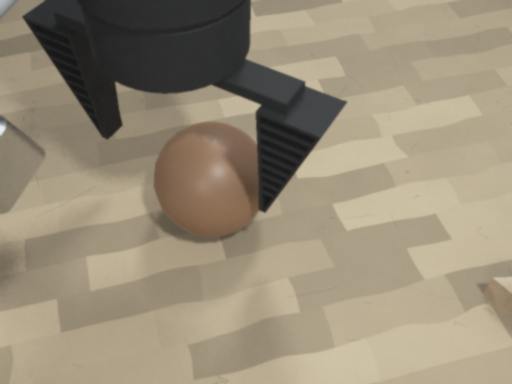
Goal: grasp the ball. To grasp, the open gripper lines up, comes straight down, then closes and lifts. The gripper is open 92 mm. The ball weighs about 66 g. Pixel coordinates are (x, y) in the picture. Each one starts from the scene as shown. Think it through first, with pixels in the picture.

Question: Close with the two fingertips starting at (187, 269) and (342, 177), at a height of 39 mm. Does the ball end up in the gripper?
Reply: Way in: clear.
Between the pads: nothing. They close 10 mm to the side of it.
Answer: No

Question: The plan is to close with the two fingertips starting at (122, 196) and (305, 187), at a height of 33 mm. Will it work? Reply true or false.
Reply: Way in: clear.
The fingers overlap it by 25 mm from their tips.
Width at the pads: 56 mm
Once gripped, the pads press on it about 20° from head-on.
Weight: about 66 g
Center of mass: (211, 179), 12 mm horizontally from the middle of where it's gripped
The pads can hold that.
Answer: true

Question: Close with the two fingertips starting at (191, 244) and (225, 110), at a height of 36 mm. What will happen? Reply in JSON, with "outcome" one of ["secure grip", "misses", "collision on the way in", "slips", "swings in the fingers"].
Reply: Way in: clear.
The fingers overlap it by 24 mm from their tips.
Width at the pads: 57 mm
Once gripped, the pads press on it about 10° from head-on.
Weight: about 66 g
Center of mass: (211, 179), 2 mm horizontally from the middle of where it's gripped
The pads can hold that.
Answer: {"outcome": "secure grip"}

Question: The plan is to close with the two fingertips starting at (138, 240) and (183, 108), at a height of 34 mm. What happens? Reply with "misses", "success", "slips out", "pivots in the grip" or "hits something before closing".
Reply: Way in: clear.
The fingers overlap it by 18 mm from their tips.
They meet a corner or a slope.
That's too steep for friction to hold.
Answer: slips out

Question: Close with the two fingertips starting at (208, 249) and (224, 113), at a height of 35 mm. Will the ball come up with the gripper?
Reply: Way in: clear.
The fingers overlap it by 25 mm from their tips.
Width at the pads: 58 mm
Once gripped, the pads press on it about 10° from head-on.
Weight: about 66 g
Center of mass: (211, 179), 3 mm horizontally from the middle of where it's gripped
The pads can hold that.
Answer: Yes.

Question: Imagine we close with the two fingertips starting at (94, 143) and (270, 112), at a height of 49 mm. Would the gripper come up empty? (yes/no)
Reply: Way in: clear.
The fingers overlap it by 6 mm from their tips.
They meet a corner or a slope.
That's too steep for friction to hold.
Answer: yes

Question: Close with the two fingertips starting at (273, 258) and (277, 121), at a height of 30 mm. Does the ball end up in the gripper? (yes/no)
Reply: Way in: clear.
The fingers overlap it by 12 mm from their tips.
They meet a corner or a slope.
That's too steep for friction to hold.
Answer: no

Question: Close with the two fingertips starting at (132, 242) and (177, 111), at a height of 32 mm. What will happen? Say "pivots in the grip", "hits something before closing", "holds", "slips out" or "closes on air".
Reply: Way in: clear.
The fingers overlap it by 17 mm from their tips.
They meet a corner or a slope.
That's too steep for friction to hold.
Answer: slips out
